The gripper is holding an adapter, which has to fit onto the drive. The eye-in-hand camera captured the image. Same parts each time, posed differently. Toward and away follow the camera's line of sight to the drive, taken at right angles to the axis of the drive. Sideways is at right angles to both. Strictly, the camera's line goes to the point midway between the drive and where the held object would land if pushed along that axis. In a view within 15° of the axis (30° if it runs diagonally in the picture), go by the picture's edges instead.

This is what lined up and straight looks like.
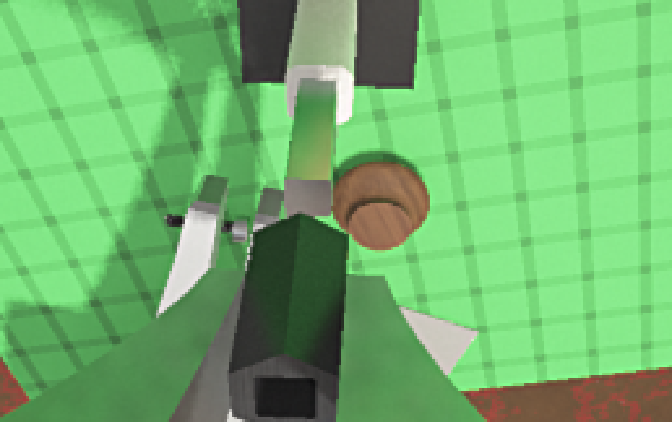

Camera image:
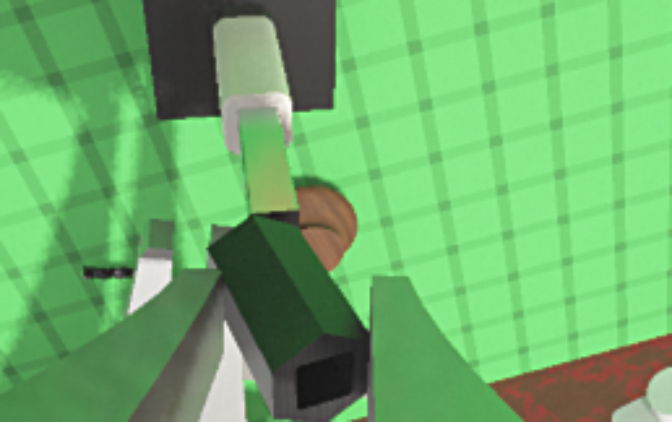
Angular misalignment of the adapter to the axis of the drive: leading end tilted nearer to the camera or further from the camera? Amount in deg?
1.2 deg further
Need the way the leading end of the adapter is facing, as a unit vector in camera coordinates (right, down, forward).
[-0.40, -0.54, 0.74]

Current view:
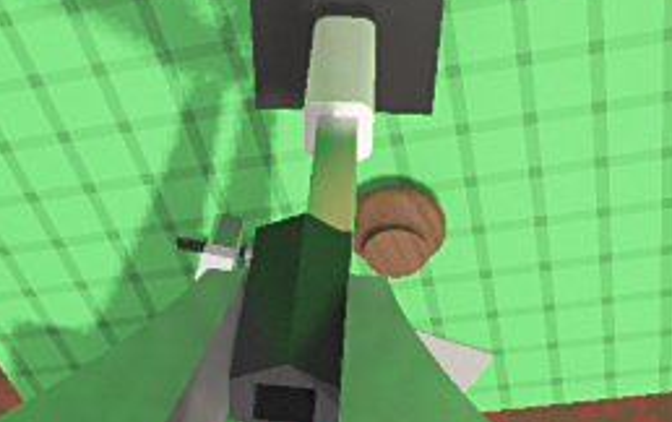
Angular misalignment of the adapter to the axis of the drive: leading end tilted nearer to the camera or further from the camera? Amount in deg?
2.8 deg nearer
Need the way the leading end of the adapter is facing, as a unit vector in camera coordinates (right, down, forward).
[0.05, -0.69, 0.72]

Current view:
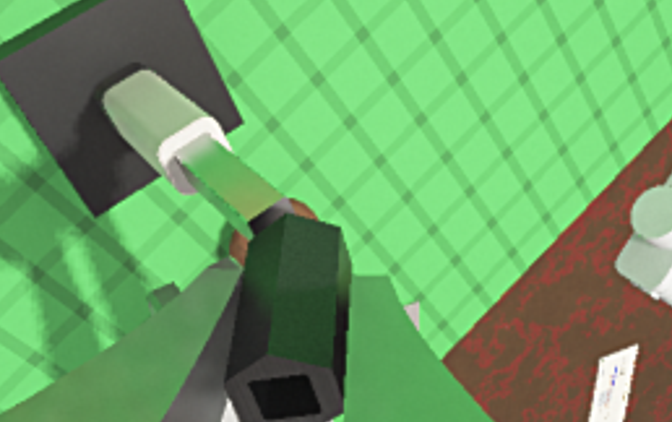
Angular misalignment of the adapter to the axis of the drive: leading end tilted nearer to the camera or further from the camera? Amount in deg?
12.1 deg further
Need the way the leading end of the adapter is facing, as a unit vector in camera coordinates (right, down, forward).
[0.03, -0.64, 0.76]

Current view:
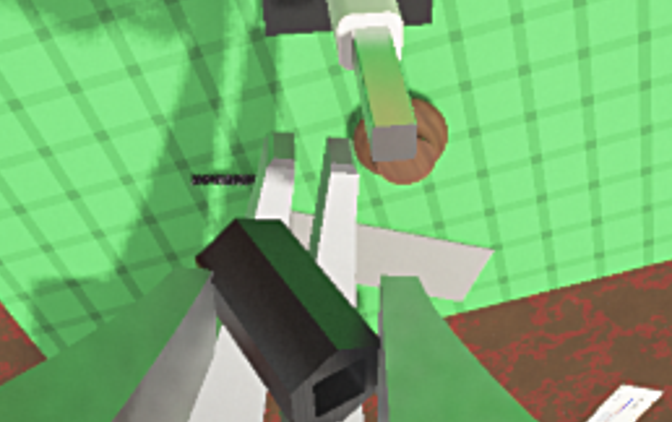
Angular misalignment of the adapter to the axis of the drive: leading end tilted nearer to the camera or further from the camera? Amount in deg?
3.2 deg nearer
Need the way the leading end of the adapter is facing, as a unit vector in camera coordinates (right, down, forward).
[-0.53, -0.60, 0.60]

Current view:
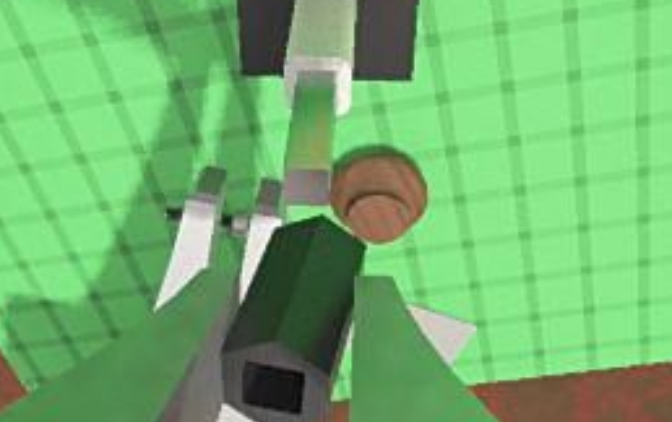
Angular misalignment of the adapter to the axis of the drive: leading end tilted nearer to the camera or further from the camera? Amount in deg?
3.2 deg further
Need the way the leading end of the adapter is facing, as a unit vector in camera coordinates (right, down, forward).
[0.18, -0.58, 0.80]

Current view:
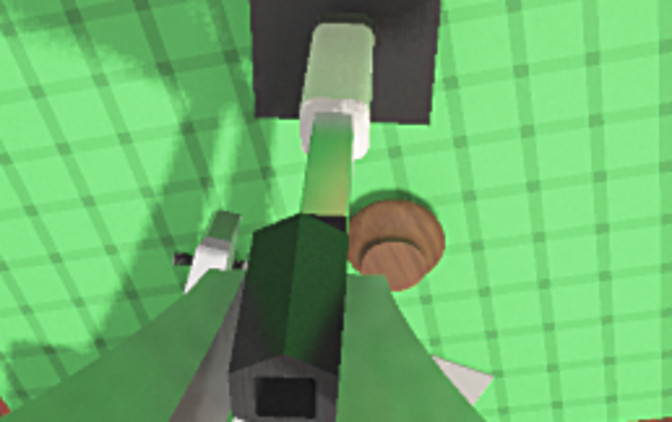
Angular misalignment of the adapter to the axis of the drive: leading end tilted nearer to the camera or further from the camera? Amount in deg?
2.6 deg nearer
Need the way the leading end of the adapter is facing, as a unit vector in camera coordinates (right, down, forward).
[0.03, -0.64, 0.76]

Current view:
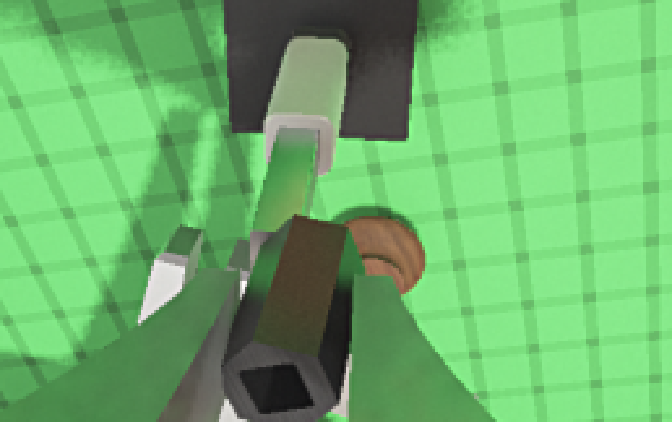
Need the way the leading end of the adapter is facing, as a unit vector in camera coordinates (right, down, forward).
[0.13, -0.58, 0.80]
